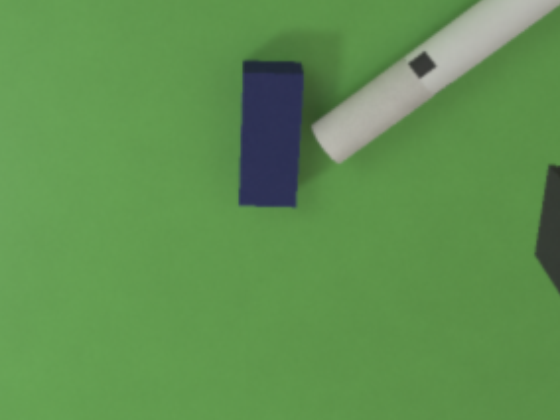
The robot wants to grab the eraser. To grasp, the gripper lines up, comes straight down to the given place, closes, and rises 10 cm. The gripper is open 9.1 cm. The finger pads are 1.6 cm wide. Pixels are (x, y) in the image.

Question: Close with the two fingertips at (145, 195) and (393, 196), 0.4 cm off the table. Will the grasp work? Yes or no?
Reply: Yes
